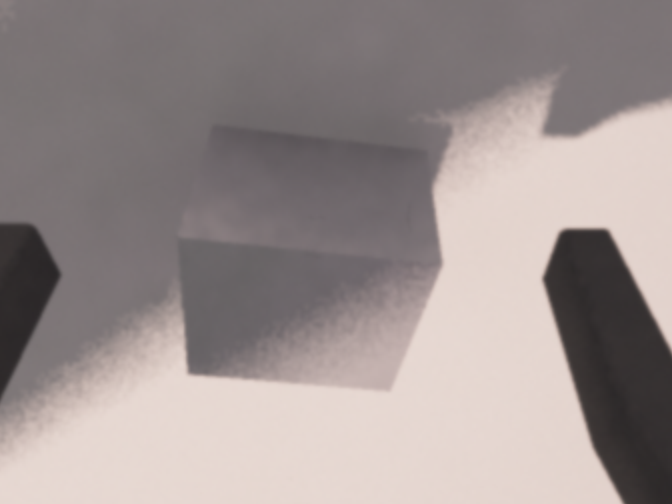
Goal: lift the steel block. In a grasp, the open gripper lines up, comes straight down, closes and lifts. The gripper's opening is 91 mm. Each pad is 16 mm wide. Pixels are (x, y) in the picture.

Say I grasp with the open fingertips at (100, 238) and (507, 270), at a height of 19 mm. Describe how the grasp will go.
It's held firmly, and lifts cleanly.
